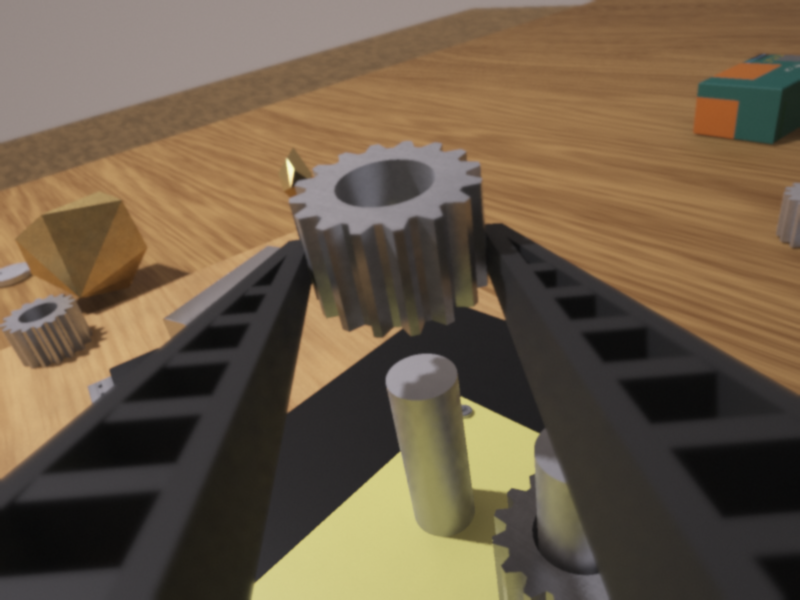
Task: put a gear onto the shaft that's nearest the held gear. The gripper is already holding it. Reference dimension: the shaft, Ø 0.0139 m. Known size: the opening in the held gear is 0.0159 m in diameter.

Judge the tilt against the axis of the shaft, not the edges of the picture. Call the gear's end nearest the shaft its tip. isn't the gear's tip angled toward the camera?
no
